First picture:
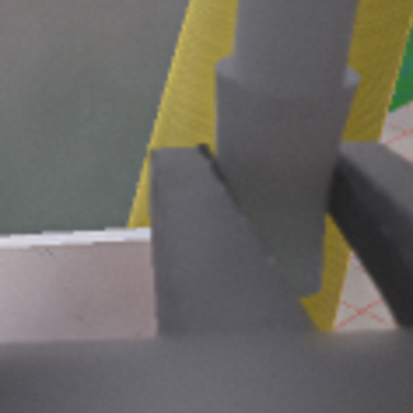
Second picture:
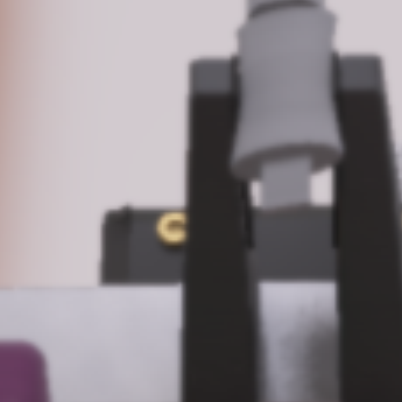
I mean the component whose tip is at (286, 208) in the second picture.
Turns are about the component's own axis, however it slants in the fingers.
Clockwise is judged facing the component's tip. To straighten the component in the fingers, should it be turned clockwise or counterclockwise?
clockwise
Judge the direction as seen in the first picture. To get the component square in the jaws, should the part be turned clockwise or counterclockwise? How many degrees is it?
10° counterclockwise
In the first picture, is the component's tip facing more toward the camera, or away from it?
away
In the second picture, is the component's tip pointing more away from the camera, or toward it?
toward
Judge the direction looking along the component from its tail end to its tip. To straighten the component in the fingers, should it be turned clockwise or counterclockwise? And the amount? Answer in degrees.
10° counterclockwise
